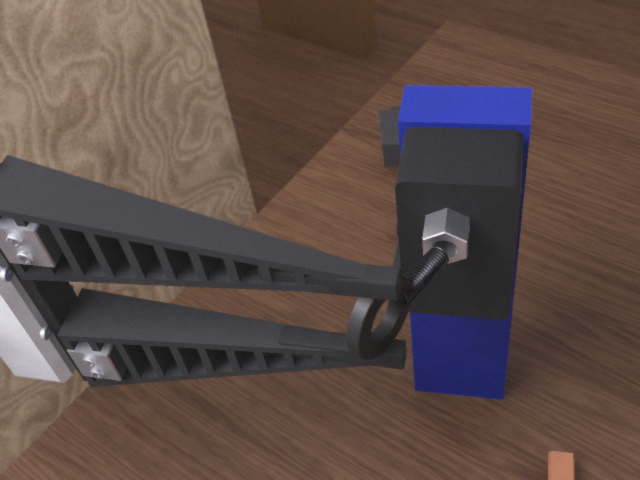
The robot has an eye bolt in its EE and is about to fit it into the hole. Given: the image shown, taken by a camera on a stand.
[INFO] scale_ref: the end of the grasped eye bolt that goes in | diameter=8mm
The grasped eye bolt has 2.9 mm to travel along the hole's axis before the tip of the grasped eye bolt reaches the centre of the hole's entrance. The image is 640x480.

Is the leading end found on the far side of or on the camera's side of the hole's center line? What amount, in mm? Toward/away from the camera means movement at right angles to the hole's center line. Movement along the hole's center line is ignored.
Far side, 0.2 mm
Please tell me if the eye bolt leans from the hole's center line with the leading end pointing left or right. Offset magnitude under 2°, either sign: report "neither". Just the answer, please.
Right
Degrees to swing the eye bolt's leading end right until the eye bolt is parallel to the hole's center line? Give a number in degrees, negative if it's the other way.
-28
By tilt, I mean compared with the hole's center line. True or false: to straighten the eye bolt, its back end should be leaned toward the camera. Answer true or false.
false
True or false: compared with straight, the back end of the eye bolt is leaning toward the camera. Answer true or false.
true
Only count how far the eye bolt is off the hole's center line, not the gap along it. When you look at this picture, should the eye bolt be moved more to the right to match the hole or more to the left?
right
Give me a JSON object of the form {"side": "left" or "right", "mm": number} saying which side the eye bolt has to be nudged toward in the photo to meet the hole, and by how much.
{"side": "right", "mm": 1.5}
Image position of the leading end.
(439,255)
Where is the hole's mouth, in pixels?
(444,249)
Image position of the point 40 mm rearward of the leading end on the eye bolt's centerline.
(371,324)
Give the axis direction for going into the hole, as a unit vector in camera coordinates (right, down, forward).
[0.19, -0.75, 0.64]
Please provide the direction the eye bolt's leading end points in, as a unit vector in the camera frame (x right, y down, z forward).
[0.63, -0.53, 0.56]
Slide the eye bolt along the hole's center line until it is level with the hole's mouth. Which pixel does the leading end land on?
(440,249)
